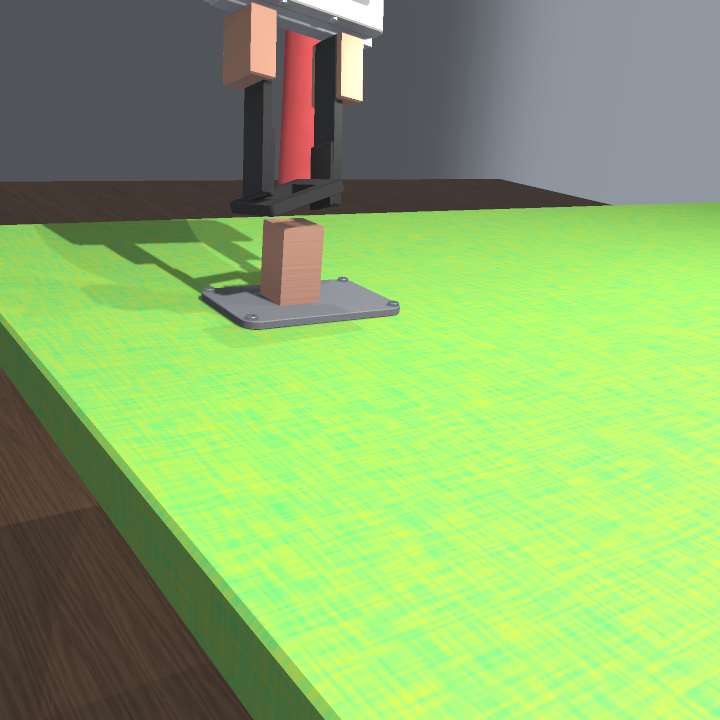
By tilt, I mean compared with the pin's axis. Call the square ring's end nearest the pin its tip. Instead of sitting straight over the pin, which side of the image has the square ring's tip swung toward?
Right
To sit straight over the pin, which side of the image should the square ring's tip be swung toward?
Left
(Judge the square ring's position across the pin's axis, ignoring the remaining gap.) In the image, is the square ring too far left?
Yes
